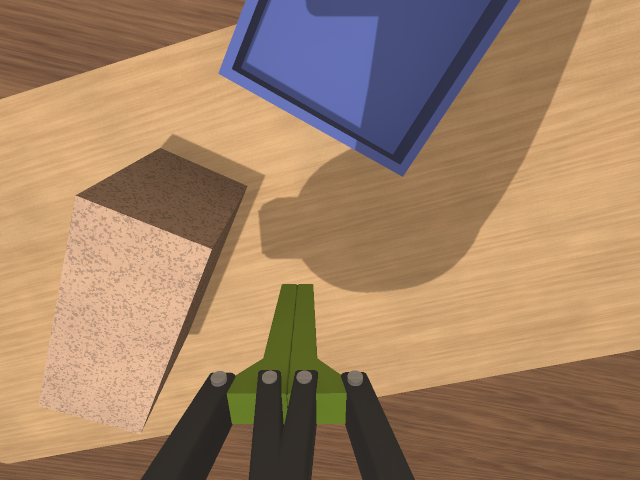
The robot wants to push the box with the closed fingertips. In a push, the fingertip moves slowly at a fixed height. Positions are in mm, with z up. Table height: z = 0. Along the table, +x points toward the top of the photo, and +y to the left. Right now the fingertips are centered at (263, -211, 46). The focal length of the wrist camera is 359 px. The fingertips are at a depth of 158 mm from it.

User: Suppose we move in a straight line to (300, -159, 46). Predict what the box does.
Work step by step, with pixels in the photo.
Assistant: The push goes from (297, 296) to (162, 221).
In the photo, it goes mostly left.
The center of mass is at (150, 288). Projected to the push's height, it's at (138, 303).
The push's line passes above the center of mass.
Pushing left, above the center of mass, turns it counterclockwise.
Answer: It slides, and turns counterclockwise by about 25° (seen from above).
